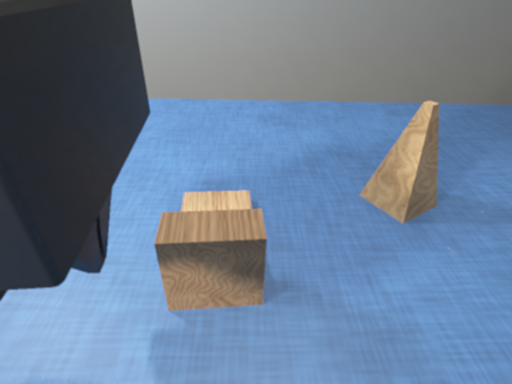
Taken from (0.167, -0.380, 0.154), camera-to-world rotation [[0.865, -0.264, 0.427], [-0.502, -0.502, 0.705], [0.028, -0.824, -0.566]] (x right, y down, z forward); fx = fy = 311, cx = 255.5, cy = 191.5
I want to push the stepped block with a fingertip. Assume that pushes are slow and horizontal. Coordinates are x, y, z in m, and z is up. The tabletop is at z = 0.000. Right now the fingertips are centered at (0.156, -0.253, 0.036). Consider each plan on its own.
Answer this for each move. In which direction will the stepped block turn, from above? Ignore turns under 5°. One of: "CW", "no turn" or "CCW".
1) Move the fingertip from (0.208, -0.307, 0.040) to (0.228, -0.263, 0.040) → CCW
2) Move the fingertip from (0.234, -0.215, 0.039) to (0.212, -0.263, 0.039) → no turn
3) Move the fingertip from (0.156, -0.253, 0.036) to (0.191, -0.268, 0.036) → CCW
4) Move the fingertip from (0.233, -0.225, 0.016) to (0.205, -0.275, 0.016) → no turn
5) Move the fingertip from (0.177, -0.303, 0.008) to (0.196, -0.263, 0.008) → CW
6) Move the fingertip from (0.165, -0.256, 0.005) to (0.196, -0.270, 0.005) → CCW
